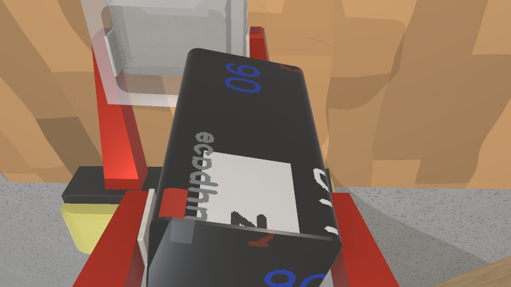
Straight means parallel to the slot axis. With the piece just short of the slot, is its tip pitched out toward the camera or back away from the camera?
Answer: Back away from the camera
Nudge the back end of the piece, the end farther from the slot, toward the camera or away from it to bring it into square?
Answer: Away from it
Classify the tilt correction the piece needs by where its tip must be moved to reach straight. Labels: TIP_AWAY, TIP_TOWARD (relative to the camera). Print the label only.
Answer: TIP_TOWARD
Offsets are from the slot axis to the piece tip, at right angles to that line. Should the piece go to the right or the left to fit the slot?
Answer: It should go to the left.
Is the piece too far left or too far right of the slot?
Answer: right
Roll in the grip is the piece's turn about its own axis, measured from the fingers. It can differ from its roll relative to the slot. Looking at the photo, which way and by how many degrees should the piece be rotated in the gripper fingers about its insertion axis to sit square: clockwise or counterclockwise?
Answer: counterclockwise, 10°
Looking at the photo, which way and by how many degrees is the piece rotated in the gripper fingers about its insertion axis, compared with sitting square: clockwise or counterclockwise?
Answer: clockwise, 10°
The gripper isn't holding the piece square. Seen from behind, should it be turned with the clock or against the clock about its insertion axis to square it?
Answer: It should be turned against the clock.
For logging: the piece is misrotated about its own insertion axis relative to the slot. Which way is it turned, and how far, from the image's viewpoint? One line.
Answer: clockwise 10 degrees
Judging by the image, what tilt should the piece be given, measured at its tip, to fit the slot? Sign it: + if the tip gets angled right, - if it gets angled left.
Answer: 3°
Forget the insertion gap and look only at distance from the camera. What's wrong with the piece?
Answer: Too far from the camera.
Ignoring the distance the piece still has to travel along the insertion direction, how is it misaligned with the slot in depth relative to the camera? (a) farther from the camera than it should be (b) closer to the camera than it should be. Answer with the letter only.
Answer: a
